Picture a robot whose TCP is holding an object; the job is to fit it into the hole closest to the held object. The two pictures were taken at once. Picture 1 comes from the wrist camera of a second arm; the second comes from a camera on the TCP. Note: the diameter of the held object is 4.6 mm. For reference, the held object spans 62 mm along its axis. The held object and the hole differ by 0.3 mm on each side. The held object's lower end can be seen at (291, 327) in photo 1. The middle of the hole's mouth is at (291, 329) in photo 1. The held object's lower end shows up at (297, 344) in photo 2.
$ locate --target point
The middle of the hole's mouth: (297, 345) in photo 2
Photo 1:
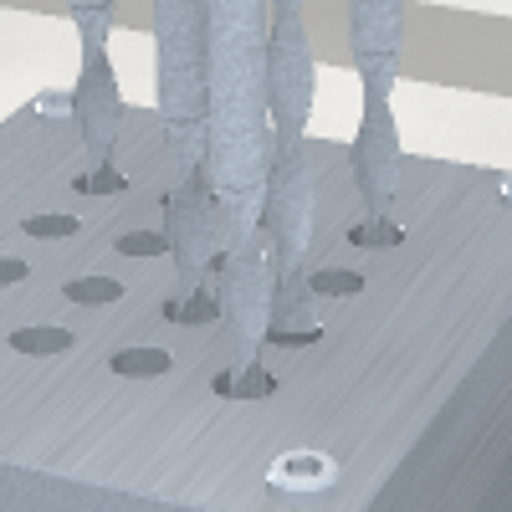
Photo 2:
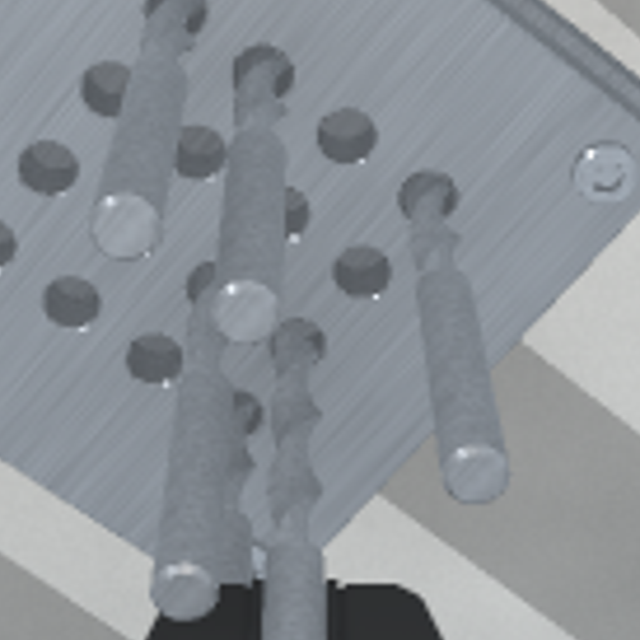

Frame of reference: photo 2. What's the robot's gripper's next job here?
It's lined up and straight, so slide it straight in.
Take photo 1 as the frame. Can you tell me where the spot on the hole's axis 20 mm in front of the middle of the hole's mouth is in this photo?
(288, 119)
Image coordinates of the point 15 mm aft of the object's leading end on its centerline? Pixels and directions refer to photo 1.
(288, 171)
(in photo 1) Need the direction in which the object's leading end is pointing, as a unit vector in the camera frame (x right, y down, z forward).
[0.01, 0.91, 0.42]
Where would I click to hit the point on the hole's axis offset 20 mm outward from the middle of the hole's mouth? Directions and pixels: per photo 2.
(296, 460)
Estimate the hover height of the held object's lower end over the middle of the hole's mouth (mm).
0.2
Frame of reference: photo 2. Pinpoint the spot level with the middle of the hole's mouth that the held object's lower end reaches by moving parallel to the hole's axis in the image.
(297, 344)
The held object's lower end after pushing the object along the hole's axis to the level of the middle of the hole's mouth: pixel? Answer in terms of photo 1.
(291, 328)
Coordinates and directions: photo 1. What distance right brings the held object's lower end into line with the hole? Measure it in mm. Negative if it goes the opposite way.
0.1
